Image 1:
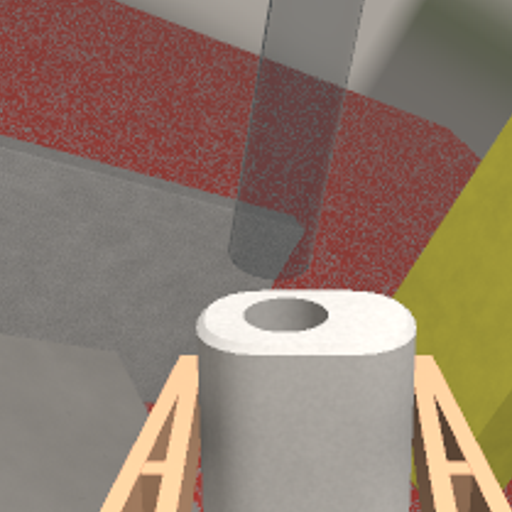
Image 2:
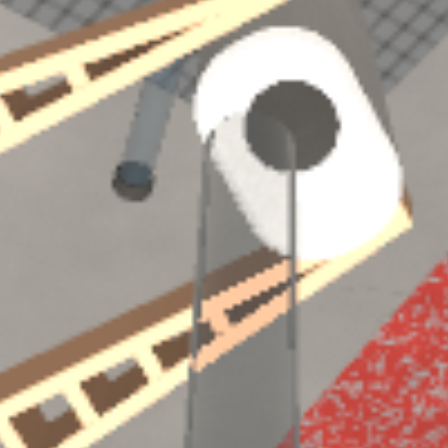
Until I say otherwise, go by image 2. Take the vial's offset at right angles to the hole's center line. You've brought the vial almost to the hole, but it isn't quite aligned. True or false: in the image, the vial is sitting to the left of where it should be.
True

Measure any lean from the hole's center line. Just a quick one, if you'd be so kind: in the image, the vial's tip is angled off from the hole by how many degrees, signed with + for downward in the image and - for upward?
-12°
